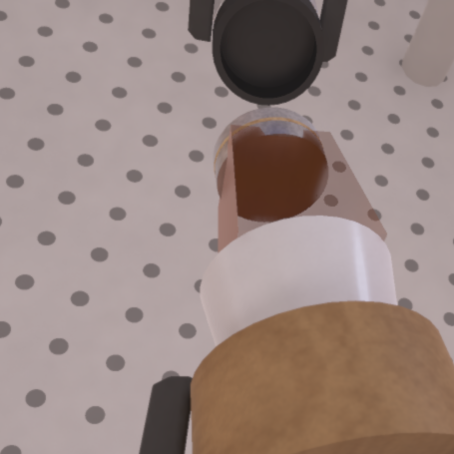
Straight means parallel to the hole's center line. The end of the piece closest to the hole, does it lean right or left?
It leans left.
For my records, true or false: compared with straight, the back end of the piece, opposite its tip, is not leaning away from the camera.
False
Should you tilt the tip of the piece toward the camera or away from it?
away
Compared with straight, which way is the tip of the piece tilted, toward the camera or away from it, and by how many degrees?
Toward the camera, 8°
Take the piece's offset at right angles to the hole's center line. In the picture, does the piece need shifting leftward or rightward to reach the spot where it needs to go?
It needs shifting rightward.
